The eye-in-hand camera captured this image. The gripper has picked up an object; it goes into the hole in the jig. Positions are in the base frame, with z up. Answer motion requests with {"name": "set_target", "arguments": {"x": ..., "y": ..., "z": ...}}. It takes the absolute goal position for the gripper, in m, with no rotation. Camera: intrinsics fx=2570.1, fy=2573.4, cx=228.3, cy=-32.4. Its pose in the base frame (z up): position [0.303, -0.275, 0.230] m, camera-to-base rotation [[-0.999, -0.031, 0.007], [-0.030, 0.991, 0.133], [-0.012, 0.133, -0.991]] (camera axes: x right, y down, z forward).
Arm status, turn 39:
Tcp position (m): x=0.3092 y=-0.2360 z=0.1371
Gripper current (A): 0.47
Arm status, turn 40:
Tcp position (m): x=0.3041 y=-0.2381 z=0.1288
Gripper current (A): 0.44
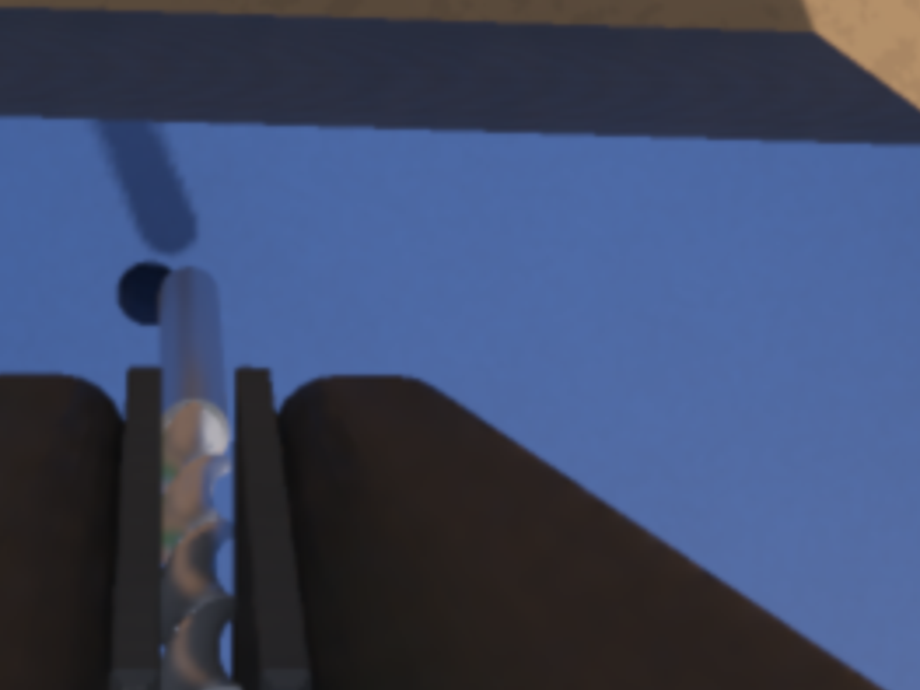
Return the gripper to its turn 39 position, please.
{"name": "set_target", "arguments": {"x": 0.3092, "y": -0.2360, "z": 0.1371}}

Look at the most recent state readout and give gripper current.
0.44 A
